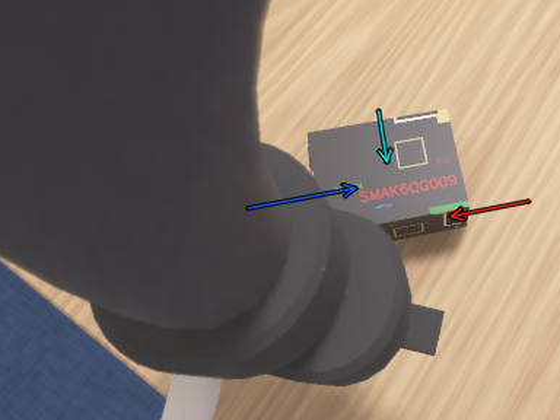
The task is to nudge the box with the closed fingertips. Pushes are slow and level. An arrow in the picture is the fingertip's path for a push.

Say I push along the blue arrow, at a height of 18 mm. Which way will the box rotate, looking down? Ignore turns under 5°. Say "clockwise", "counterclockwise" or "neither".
neither
